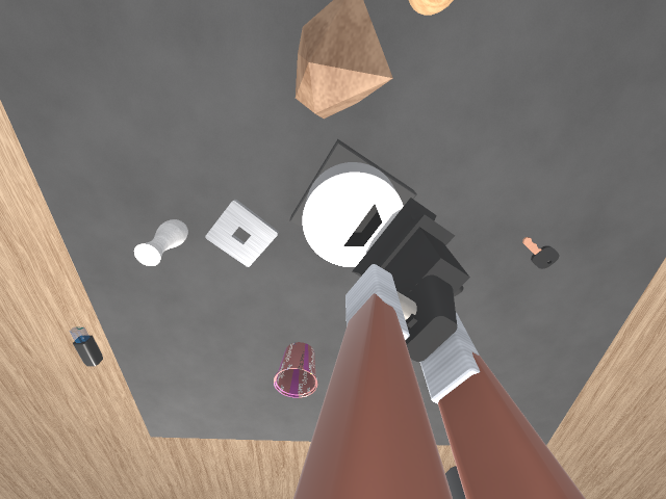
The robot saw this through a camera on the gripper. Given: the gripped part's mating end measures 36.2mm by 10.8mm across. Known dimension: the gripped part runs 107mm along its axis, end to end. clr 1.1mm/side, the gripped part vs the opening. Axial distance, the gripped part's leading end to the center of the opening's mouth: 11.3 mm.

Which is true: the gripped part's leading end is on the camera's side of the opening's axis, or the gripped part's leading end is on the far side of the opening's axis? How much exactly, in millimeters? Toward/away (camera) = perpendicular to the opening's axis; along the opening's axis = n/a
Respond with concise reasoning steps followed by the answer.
Leading end at (386, 229), opening at (365, 230)
Gap along the axis ≈ 11.3 mm
Pushed straight in, it lands at (384, 223)
Its miss has a component of 1.8 px towards the camera
Scale that way ≈ 1.26 px/mm
Offset = 1.8 / 1.26 = 1.4 mm
Answer: camera's side, 1.4 mm

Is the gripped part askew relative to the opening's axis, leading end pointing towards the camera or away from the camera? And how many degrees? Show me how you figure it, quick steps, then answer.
If it were straight, the gripped part would be seen about 26° from end-on
It's seen about 23° from end-on
Its back end leans 26 - 23 = 3° towards the camera, so its leading end points away from the camera
Answer: away, 3 degrees

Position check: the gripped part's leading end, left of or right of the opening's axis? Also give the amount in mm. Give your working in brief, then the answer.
Leading end at (386, 229), opening at (365, 230)
Gap along the axis ≈ 11.3 mm
Pushed straight in, it lands at (384, 223)
Its miss has a component of 19.7 px right
Scale that way ≈ 1.4 px/mm
Offset = 19.7 / 1.4 = 14.1 mm
Answer: right, 14.1 mm
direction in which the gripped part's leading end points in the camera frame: [0.02, -0.43, 0.90]
